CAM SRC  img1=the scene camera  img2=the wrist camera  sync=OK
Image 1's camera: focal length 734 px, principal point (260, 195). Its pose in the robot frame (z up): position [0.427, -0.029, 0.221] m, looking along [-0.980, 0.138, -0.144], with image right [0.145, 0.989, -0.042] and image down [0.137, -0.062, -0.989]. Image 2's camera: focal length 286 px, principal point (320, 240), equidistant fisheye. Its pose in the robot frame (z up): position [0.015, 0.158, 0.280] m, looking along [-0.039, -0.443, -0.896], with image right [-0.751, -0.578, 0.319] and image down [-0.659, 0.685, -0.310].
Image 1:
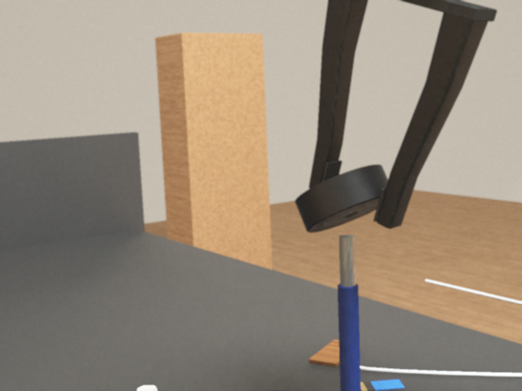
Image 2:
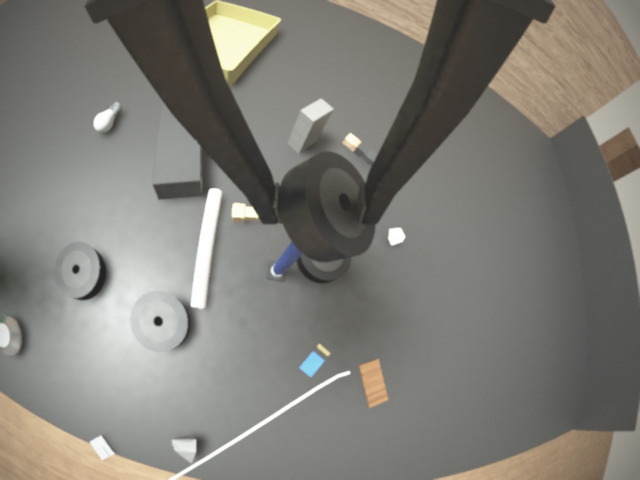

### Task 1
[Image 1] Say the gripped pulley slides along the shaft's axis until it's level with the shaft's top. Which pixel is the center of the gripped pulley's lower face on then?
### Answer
(351, 237)
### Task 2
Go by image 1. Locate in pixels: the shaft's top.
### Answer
(346, 236)
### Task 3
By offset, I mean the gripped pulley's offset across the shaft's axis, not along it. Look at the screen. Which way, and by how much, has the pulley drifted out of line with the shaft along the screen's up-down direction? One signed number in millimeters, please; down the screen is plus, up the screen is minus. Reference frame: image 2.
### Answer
-1 mm
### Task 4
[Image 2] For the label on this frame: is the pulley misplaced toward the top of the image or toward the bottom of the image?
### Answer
Top
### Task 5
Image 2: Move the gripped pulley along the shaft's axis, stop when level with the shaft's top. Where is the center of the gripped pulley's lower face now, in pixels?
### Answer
(310, 221)
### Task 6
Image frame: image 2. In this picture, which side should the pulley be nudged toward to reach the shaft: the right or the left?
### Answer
It should be nudged toward the right.
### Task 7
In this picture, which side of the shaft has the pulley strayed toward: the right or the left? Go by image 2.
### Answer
It has strayed toward the left.
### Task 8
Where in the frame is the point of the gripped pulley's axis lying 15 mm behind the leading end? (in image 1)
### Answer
(341, 191)
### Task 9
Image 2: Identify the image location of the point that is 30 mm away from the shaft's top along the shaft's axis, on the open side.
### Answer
(336, 202)
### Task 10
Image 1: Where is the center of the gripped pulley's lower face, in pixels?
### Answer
(351, 214)
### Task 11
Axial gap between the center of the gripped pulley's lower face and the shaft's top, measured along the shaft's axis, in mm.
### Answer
13 mm
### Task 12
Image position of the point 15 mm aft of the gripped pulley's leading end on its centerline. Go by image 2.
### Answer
(338, 204)
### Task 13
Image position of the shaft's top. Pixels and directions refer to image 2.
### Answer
(317, 224)
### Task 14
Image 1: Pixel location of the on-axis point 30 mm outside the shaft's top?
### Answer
(345, 185)
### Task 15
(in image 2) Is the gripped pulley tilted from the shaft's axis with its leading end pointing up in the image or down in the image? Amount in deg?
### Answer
up, 1°
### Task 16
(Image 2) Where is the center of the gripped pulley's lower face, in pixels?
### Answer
(317, 212)
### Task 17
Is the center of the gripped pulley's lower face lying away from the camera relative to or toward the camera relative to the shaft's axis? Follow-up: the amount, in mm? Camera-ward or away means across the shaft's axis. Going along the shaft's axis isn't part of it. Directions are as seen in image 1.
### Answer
toward, 4 mm
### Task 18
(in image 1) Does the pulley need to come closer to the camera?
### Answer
No.
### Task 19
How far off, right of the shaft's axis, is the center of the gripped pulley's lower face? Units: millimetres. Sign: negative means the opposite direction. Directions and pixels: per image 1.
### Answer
3
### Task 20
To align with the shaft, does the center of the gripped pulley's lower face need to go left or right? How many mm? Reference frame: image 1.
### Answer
left, 3 mm
